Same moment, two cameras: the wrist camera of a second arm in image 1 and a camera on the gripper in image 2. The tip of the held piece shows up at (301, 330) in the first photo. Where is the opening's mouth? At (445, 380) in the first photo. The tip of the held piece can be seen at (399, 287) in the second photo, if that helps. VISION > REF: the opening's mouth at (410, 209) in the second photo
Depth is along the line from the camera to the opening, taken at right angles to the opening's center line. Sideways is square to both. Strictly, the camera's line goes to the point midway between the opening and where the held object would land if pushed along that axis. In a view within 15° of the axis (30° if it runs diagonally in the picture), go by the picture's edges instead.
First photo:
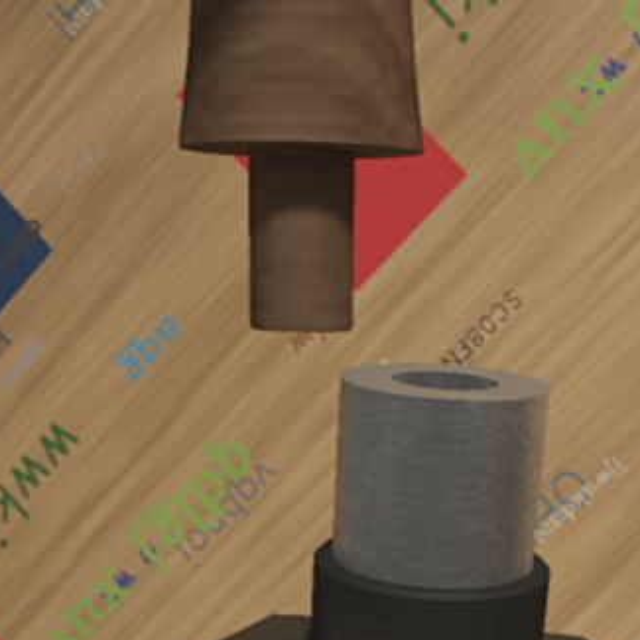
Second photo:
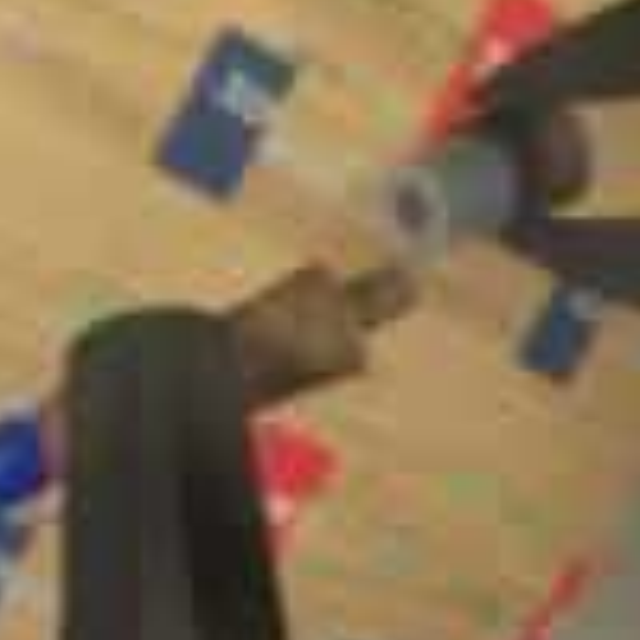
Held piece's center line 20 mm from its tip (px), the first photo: (301, 46)
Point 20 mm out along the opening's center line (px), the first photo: (466, 91)
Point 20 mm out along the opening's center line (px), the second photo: (309, 252)
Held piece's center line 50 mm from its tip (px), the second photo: (112, 419)
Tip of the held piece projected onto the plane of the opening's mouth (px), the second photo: (411, 282)
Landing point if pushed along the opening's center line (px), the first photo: (300, 363)

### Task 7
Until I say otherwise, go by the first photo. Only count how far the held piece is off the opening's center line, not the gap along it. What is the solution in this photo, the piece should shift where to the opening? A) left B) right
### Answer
B

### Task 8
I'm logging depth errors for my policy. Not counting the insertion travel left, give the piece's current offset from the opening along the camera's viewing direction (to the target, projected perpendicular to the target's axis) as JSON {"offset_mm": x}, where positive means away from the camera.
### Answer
{"offset_mm": 4.1}

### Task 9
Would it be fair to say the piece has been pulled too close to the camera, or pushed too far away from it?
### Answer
pushed

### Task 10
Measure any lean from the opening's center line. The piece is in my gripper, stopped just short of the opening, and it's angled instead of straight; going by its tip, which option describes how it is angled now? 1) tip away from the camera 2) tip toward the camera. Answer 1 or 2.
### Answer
2

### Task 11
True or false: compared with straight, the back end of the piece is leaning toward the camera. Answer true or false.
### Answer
false

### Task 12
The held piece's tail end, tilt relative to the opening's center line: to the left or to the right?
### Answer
Left

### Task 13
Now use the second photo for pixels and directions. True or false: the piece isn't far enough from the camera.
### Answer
False
